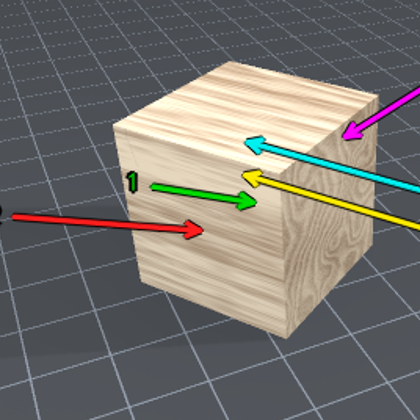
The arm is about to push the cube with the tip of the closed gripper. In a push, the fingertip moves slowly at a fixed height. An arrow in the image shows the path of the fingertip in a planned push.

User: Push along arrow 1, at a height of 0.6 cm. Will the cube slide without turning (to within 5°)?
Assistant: No

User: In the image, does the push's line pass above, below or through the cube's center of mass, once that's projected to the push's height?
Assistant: Above it

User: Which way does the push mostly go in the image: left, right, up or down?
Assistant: right

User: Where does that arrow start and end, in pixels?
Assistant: From (153, 186) to (252, 202)
